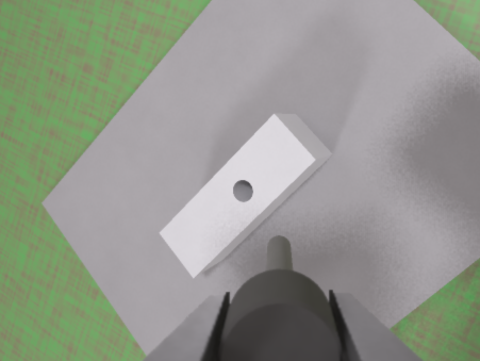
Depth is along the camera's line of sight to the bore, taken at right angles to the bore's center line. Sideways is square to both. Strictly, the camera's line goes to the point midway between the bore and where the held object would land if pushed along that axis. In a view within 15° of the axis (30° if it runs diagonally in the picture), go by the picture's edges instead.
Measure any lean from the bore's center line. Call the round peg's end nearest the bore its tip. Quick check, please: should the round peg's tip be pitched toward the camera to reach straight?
Yes

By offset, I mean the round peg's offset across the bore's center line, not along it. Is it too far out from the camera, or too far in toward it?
Too far in toward the camera, 13 mm.

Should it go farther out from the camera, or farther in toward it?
Farther out from the camera, 13 mm.

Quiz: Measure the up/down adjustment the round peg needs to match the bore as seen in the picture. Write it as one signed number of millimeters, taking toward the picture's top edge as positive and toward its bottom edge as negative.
+18 mm

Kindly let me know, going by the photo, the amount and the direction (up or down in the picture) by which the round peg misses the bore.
Down, 18 mm

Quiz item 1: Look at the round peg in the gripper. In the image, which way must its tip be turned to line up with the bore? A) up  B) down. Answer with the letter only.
B

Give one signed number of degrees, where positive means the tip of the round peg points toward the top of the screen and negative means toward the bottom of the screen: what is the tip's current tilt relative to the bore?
10

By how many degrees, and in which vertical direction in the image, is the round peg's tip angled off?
10° up
